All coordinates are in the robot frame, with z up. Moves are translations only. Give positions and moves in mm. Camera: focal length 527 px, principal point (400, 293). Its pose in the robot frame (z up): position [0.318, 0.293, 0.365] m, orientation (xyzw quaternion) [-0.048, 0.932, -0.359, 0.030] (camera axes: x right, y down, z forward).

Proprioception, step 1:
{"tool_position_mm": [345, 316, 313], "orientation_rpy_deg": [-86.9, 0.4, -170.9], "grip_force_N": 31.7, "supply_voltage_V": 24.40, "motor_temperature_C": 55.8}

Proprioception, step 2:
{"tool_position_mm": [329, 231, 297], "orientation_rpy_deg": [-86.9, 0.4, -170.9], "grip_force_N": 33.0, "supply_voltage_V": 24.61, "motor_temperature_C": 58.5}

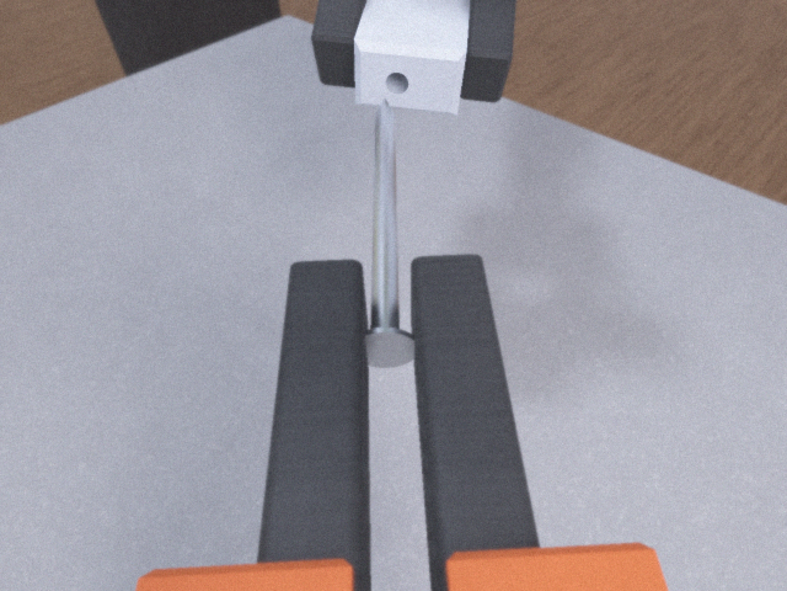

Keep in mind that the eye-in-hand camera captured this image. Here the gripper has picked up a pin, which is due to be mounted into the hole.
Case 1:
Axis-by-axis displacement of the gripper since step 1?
[-16, -85, -16]

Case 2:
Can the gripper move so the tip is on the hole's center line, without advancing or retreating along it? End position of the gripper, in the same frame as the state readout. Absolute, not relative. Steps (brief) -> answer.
Now at [329, 231, 297]
Move by [-3, 0, 2]
x: 329 - 3 = 326
y: 231 + 0 = 231
z: 297 + 2 = 299
Final answer: [326, 231, 299]

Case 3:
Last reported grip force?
33.0 N
